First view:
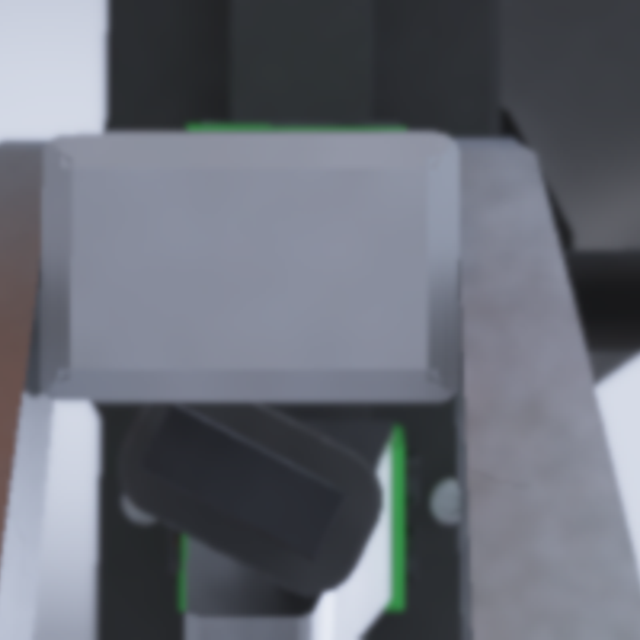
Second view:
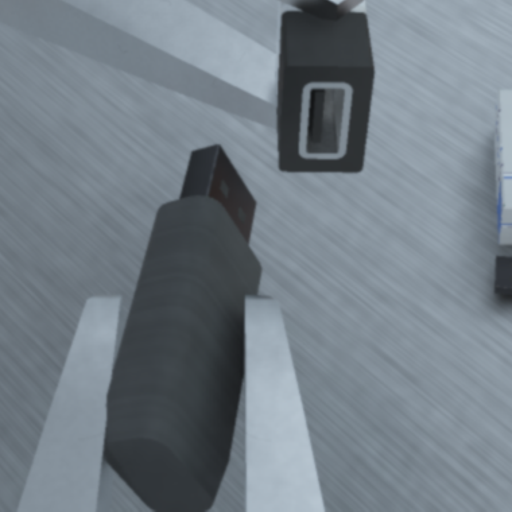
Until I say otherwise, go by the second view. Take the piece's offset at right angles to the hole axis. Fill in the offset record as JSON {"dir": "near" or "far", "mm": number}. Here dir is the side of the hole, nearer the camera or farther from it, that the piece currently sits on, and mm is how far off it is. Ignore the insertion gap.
{"dir": "far", "mm": 0.9}
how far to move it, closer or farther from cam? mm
closer, 0.9 mm
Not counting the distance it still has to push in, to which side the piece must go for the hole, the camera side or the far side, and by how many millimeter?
To the camera side, 0.9 mm.
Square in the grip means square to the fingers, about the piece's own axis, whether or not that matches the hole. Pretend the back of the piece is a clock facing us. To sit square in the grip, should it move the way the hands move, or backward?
It should move the way the hands move, 27°.
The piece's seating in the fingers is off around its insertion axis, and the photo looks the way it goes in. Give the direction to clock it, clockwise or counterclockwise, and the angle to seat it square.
clockwise, 27°
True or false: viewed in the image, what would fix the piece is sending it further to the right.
True
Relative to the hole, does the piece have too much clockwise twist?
No.
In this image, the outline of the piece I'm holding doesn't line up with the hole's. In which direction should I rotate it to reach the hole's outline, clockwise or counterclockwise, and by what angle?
Clockwise, 27°.
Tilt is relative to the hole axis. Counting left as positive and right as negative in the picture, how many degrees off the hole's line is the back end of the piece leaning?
8°
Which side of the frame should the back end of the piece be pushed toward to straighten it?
Right
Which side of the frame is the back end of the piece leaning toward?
Left
